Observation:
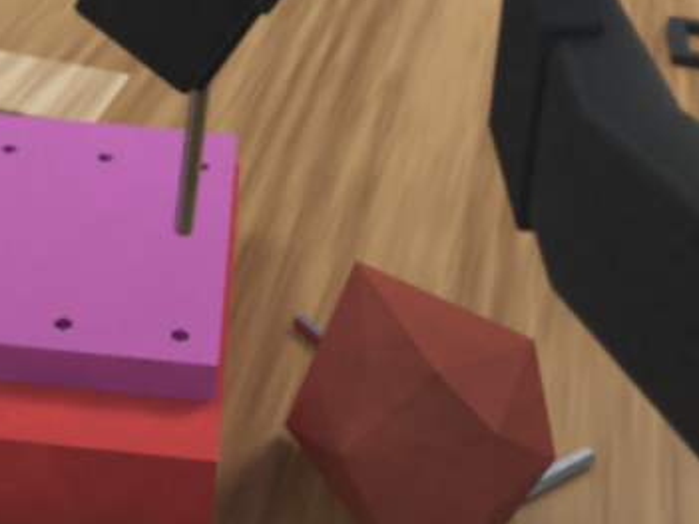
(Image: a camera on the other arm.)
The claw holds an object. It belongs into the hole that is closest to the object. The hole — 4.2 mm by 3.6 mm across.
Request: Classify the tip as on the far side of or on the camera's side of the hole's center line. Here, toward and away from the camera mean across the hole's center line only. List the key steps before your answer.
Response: Tip at [183, 232], hole at [180, 335]
Gap along the axis ≈ 26.4 mm
Pushed straight in, it lands at [175, 343]
Its miss has a component of 8.8 px towards the camera
Scale that way ≈ 3.05 px/mm
Offset = 8.8 / 3.05 = 2.9 mm
Final answer: Camera's side
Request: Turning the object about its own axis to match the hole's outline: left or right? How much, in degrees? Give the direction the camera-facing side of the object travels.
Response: Unclear from this view: somewhere between 2 degrees right and 41 degrees right. A closer look or another angle would help.
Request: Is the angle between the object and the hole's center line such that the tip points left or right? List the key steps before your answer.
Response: Tip at [183, 232]
20 mm back along its center line: [193, 142]
If it were straight, that would be at [189, 141]
The difference has a component of 4.5 px right
At about 5.32 px/mm, that's 4.5 / 5.32 = 0.8 mm
Its top leans asin(0.8 / 20) = 2° that way, so its tip points left
Final answer: Left
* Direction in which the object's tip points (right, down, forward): [-0.09, 0.91, 0.41]
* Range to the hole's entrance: 29.6 cm
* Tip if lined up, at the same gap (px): [188, 224]
